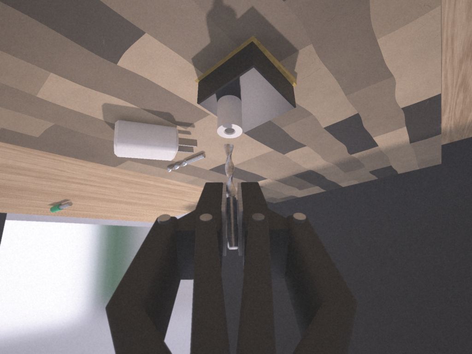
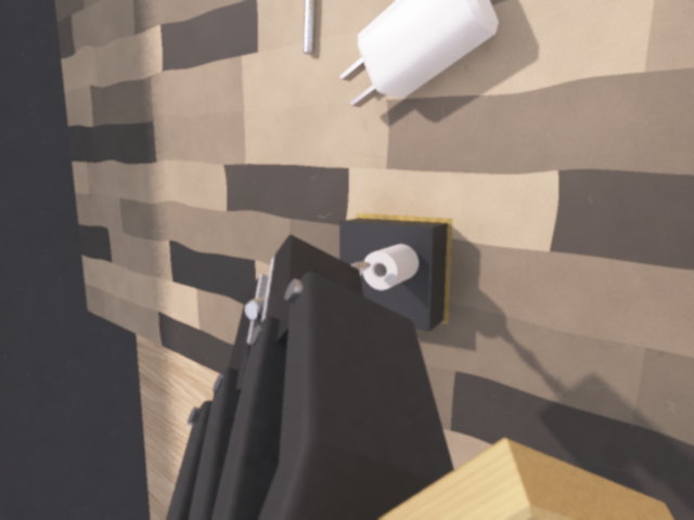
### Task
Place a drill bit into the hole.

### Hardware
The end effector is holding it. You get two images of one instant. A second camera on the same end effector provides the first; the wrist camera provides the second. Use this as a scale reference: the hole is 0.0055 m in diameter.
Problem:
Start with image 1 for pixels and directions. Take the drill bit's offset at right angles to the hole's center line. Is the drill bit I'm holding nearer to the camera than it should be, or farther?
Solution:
It's farther than it should be.
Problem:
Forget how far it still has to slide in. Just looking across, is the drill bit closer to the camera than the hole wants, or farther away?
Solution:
farther away
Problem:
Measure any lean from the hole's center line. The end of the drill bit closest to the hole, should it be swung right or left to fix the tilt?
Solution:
It should be swung right.
